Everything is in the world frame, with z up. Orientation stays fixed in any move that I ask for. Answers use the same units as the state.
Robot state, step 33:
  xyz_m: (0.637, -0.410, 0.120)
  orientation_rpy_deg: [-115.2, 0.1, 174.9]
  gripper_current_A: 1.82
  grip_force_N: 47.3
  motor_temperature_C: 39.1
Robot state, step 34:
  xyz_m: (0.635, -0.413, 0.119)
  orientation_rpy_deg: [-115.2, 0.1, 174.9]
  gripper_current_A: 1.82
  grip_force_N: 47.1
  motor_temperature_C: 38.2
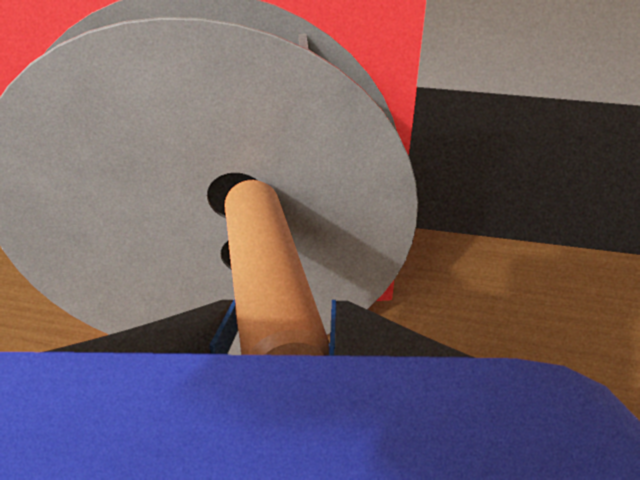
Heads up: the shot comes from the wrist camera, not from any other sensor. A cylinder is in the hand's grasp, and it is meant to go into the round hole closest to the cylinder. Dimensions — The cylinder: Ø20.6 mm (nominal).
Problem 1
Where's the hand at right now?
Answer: (0.635, -0.413, 0.119)
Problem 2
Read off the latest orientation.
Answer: [-115.2, 0.1, 174.9]
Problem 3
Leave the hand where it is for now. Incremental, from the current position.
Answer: (0.000, 0.000, 0.000)
